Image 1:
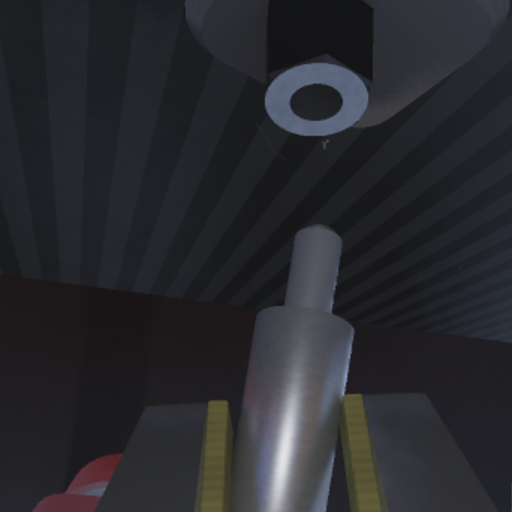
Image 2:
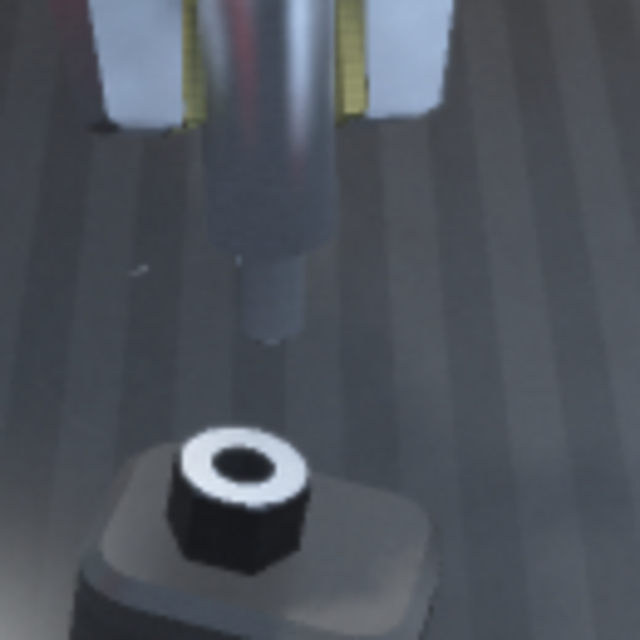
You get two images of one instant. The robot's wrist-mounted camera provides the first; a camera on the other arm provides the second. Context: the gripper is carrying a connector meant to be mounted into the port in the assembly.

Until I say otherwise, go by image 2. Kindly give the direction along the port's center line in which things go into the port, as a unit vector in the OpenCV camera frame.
[-0.04, 0.78, 0.62]
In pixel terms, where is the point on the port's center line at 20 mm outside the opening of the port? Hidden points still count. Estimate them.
(275, 286)
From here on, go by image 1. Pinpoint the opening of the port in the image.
(316, 102)
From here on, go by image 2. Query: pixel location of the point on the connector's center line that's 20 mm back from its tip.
(268, 135)
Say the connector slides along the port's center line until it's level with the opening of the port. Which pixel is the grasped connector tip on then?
(249, 464)
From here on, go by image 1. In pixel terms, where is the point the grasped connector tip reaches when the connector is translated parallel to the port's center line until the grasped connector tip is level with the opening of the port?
(321, 102)
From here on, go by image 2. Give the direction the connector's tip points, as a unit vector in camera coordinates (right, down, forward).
[0.13, 0.80, 0.59]
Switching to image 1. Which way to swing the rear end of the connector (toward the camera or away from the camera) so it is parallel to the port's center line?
Away
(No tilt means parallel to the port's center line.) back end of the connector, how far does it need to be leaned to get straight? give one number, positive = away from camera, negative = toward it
+5.2°
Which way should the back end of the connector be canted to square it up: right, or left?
It should be canted right.
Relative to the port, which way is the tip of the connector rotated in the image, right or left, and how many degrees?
Right, 8.2 degrees
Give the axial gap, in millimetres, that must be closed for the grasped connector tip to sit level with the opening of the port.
15 mm
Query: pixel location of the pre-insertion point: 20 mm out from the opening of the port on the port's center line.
(313, 279)
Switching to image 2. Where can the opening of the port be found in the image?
(243, 465)
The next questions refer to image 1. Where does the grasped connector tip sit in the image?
(319, 233)
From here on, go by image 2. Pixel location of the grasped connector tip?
(273, 332)
